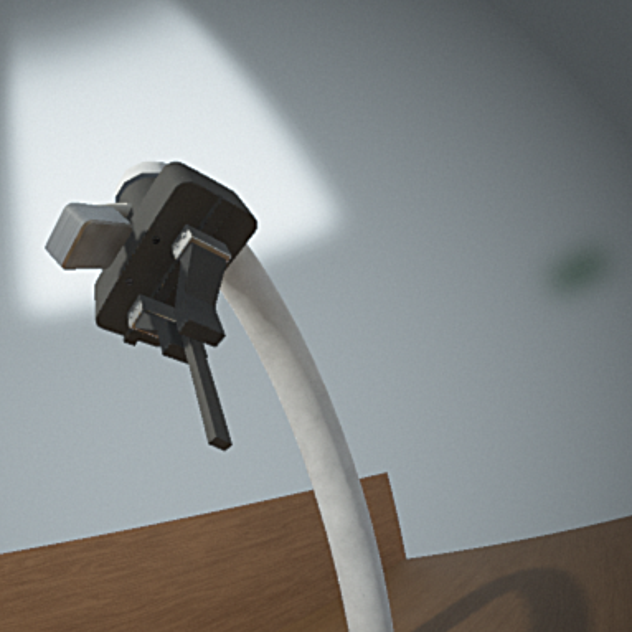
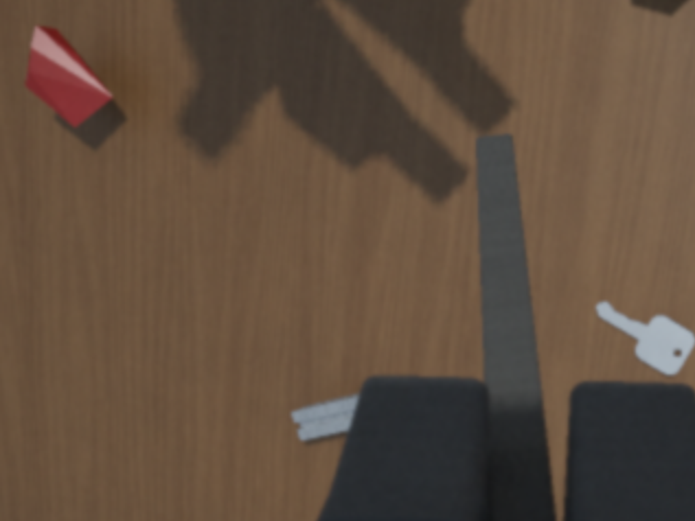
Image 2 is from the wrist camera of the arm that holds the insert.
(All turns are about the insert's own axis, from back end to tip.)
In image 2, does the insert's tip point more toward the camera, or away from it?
Away

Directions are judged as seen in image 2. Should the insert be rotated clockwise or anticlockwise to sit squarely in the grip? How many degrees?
Clockwise, 6.5°
